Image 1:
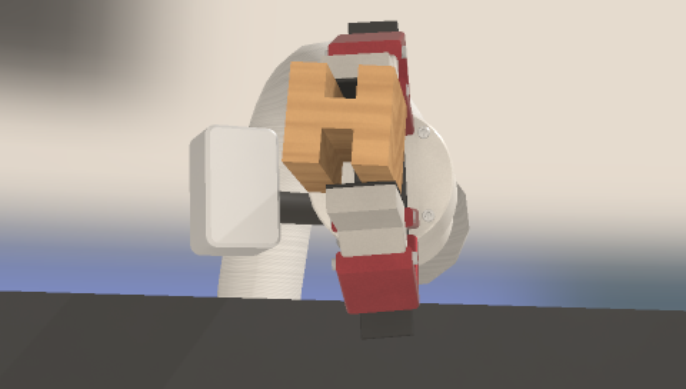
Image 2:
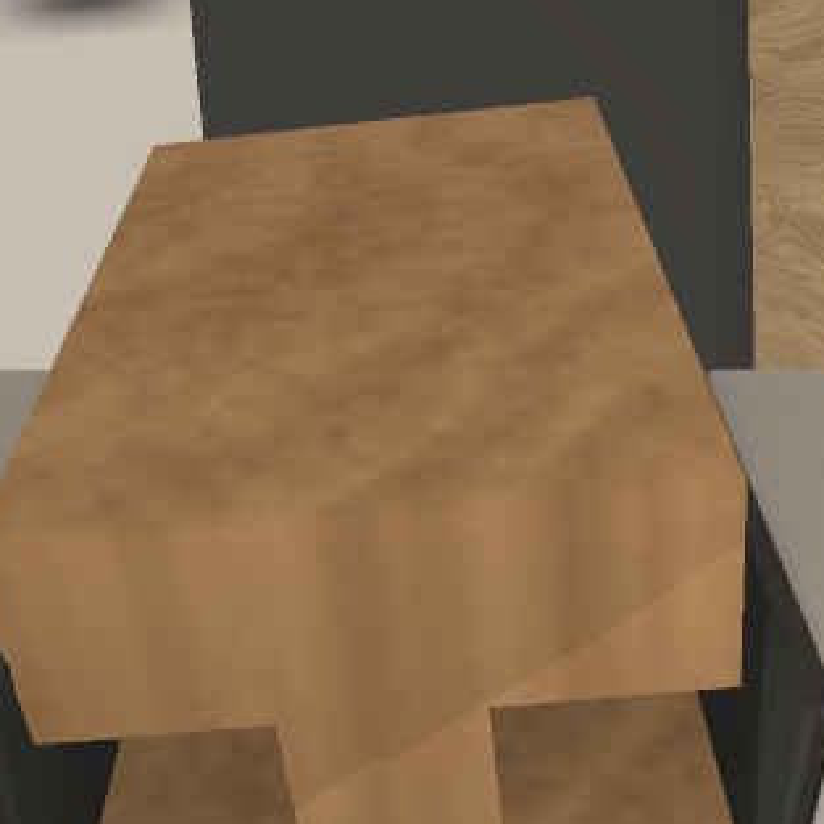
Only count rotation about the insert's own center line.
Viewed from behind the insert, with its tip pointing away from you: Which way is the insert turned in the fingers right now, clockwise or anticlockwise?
anticlockwise
